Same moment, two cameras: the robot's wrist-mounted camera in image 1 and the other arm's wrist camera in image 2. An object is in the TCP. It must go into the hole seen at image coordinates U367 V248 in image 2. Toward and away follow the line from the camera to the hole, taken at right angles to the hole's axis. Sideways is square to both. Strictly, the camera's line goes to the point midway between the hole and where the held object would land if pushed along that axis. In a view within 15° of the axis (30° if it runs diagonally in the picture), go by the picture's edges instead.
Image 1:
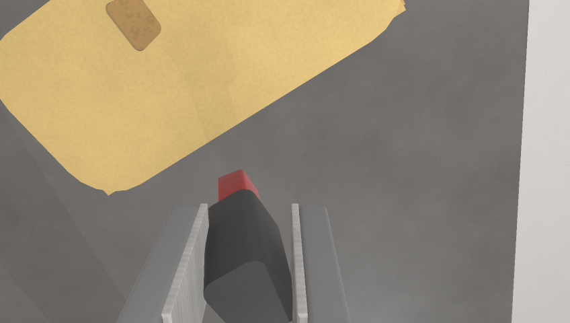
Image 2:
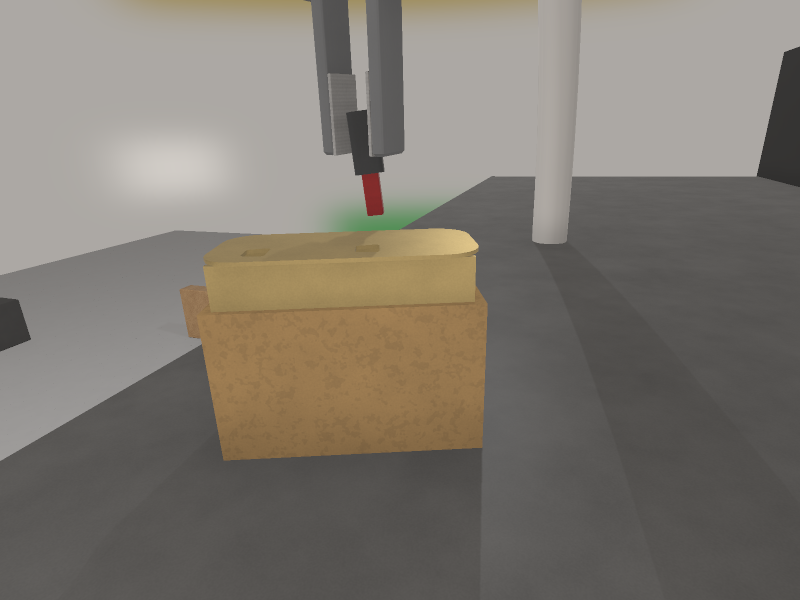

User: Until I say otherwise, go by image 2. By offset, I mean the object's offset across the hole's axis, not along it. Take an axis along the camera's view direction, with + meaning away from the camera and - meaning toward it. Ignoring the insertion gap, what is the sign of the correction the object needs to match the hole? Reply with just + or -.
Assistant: -
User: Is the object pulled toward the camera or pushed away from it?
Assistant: pushed
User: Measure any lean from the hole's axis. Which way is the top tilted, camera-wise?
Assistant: Away from the camera.
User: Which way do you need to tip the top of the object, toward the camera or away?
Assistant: toward
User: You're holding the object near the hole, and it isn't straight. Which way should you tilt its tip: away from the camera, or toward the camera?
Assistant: away
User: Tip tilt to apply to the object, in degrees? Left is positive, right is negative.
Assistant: +5°
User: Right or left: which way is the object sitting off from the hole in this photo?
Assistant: right
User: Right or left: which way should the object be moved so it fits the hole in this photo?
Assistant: left
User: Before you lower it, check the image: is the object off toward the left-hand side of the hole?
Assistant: No
